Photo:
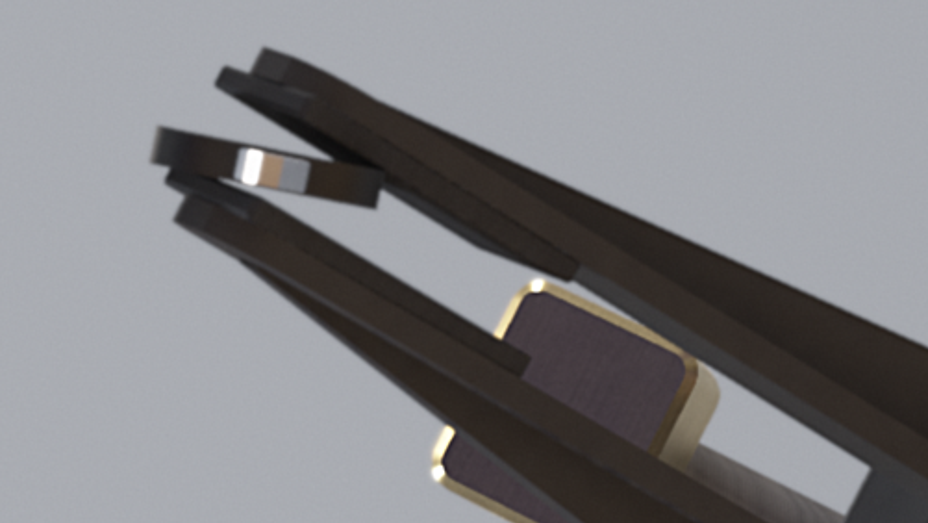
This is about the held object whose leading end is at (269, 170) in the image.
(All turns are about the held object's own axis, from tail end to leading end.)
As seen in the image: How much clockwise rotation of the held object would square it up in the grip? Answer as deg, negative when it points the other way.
15.8

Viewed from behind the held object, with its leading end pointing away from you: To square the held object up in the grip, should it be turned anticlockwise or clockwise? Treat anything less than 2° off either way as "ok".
Anticlockwise

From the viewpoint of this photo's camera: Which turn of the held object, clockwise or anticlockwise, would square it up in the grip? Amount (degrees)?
15.8° clockwise
